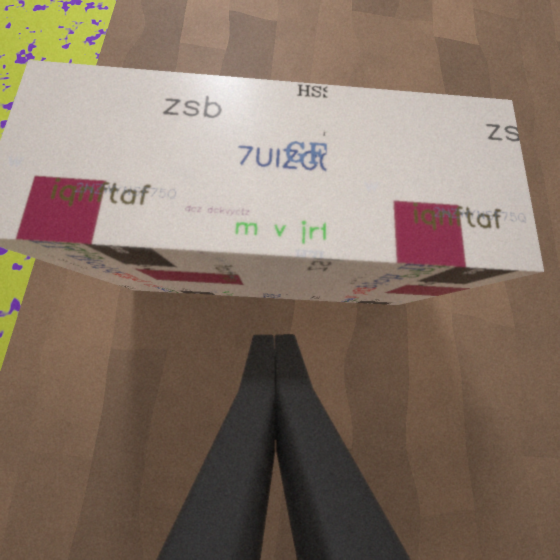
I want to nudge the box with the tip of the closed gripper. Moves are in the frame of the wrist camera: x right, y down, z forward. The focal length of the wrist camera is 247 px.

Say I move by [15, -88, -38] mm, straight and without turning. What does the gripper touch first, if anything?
The box
